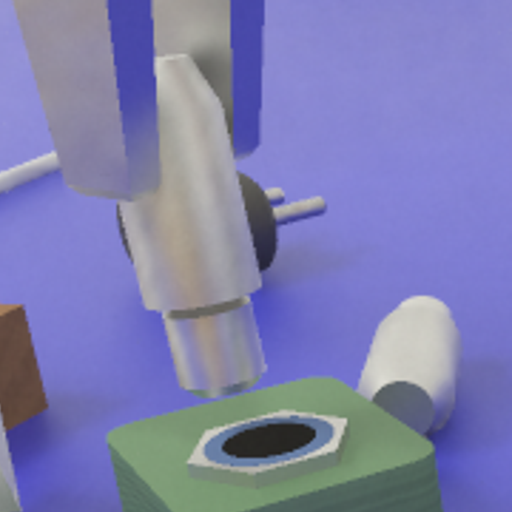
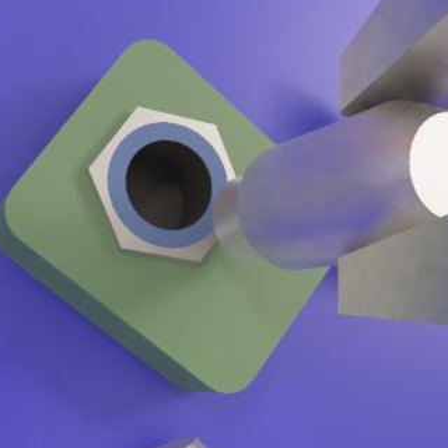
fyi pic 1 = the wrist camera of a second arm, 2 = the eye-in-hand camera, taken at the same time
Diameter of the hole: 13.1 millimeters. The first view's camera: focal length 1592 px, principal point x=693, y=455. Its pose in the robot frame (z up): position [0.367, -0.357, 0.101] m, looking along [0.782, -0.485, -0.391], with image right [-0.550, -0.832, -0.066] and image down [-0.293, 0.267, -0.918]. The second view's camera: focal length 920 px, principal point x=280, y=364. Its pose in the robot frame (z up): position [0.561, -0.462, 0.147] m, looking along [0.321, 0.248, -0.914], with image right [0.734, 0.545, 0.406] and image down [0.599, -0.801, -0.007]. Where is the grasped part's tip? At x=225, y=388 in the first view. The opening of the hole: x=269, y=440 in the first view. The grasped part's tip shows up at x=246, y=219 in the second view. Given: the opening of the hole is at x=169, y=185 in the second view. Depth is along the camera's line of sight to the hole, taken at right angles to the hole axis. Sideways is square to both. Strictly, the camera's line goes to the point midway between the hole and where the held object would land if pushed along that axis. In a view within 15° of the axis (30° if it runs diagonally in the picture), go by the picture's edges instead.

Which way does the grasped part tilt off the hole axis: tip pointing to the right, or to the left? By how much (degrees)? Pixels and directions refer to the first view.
right, 2°

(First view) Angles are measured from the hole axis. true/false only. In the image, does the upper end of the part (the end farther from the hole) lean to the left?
true

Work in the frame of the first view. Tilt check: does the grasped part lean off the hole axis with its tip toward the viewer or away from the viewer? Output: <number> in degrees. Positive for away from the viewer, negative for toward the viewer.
-4

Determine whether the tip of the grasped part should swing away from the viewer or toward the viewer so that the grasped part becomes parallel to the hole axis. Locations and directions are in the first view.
away

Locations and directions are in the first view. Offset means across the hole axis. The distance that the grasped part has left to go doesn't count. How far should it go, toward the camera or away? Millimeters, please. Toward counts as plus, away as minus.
+10.1 mm

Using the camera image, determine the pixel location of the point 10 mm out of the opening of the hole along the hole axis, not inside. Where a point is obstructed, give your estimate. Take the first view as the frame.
x=257, y=373

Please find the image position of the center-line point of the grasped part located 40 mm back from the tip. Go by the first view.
x=159, y=110

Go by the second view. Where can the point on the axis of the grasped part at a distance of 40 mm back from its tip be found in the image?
x=413, y=176

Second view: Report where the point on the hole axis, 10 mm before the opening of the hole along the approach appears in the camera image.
x=191, y=171

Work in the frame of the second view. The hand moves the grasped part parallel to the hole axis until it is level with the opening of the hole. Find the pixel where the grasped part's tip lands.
x=233, y=225

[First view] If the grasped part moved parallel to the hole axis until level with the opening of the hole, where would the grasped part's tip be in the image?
x=232, y=422
